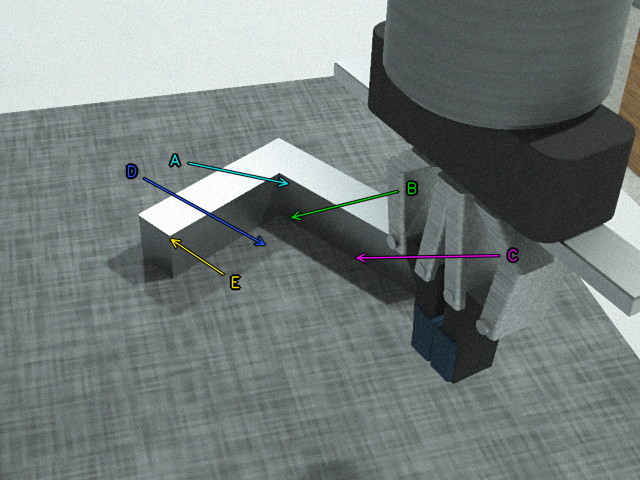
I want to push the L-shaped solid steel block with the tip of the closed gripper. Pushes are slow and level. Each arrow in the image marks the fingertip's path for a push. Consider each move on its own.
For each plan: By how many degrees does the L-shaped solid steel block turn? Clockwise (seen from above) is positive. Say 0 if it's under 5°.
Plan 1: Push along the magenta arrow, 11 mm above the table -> 24
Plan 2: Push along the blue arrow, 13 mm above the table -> -34
